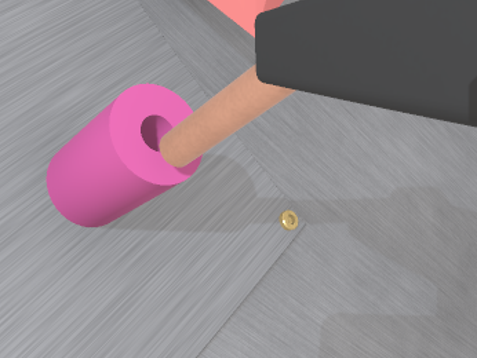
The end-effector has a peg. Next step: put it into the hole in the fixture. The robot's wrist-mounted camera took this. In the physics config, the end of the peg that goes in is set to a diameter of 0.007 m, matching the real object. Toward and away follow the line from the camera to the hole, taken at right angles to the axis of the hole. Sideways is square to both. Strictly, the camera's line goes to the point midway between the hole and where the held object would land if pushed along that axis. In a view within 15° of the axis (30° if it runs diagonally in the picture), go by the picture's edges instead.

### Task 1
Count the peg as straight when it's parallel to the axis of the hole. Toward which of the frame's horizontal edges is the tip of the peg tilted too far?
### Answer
Toward the bottom edge
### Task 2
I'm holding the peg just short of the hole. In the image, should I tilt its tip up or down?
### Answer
Up
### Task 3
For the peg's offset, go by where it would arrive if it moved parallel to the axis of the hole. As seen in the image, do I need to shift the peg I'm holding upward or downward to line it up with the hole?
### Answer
upward
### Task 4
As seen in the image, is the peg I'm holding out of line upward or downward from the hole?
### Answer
downward
